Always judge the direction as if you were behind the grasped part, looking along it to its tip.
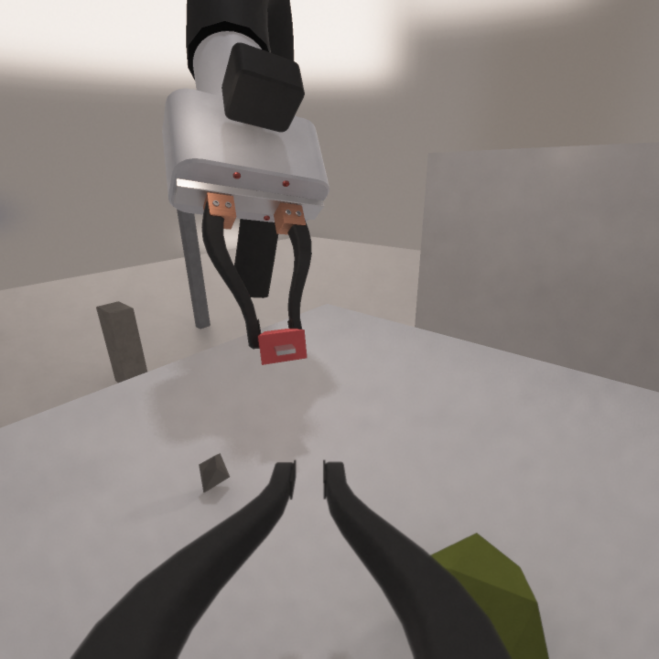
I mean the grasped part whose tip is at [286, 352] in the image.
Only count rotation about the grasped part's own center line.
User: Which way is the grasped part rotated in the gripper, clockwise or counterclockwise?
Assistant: clockwise
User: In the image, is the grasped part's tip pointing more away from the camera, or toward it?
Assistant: toward
